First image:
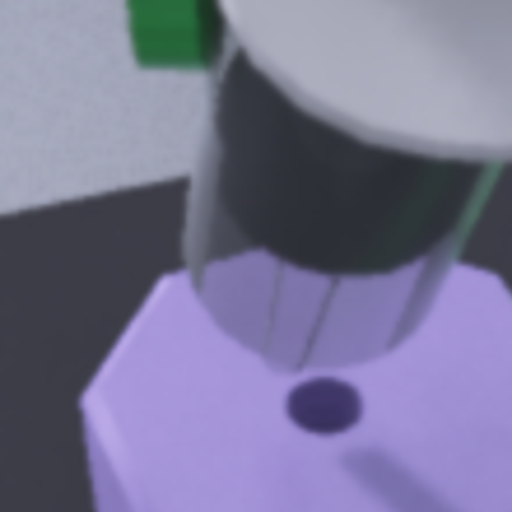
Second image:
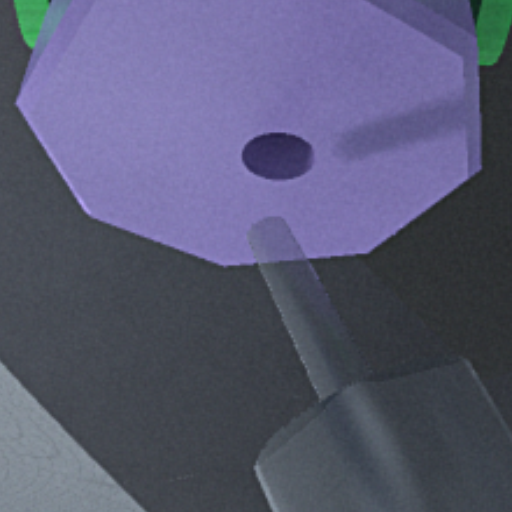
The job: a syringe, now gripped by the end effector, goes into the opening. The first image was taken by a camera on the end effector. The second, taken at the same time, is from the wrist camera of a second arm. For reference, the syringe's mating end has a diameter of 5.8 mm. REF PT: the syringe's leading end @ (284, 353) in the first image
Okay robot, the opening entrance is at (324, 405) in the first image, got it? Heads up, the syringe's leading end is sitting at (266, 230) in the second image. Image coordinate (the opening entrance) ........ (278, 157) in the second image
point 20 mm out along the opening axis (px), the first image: (328, 257)
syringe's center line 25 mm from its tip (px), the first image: (316, 244)
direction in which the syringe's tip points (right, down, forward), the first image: [-0.18, 0.34, 0.92]
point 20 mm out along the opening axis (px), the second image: (272, 318)
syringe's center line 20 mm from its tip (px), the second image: (345, 384)
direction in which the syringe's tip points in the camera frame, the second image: [-0.38, -0.73, 0.56]
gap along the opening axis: 7.1 mm
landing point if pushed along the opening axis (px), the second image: (268, 179)
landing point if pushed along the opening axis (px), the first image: (285, 403)
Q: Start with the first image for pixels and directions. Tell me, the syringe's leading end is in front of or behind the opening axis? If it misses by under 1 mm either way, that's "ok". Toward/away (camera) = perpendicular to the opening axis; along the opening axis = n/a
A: ok
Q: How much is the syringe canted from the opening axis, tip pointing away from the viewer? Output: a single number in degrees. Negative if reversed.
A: +24
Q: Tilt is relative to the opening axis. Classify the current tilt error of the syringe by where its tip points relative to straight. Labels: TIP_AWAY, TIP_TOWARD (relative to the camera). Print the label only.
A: TIP_AWAY
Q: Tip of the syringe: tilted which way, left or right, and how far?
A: 7° to the left
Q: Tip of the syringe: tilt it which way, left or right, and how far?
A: 7° to the right
